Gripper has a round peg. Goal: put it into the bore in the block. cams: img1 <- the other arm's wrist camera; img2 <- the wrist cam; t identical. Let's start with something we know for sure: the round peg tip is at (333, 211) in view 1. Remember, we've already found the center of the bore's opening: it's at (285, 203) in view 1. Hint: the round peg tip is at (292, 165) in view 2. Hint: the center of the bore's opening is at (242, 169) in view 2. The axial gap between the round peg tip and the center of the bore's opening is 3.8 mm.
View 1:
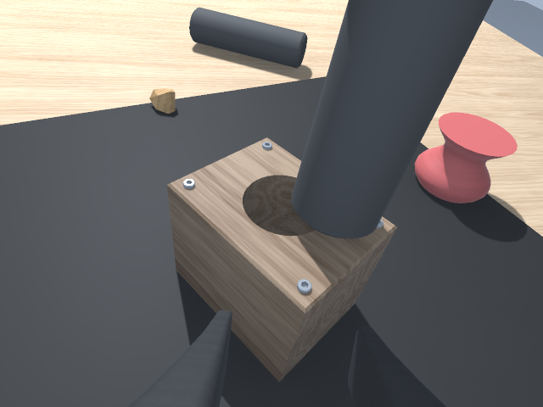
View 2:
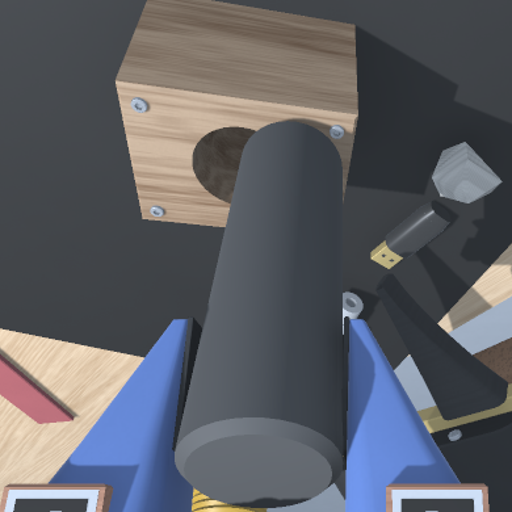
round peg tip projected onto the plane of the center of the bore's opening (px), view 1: (330, 218)

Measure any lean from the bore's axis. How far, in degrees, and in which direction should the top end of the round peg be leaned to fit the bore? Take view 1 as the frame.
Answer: 2° to the left

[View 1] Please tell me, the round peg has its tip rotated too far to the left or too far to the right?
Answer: Too far to the left.
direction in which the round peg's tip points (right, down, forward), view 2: [-0.05, -0.74, 0.67]
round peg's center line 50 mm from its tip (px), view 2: (280, 275)
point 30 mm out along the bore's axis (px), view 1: (300, 130)
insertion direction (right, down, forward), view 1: [-0.12, 0.70, 0.70]
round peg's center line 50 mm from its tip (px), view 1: (392, 60)

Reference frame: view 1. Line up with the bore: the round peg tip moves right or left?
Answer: left

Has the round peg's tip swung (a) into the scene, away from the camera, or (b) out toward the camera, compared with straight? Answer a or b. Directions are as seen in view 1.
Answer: b
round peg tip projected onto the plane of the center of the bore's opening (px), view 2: (293, 157)

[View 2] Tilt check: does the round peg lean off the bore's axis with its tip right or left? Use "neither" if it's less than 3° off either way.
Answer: neither

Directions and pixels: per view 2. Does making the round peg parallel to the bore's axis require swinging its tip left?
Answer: yes
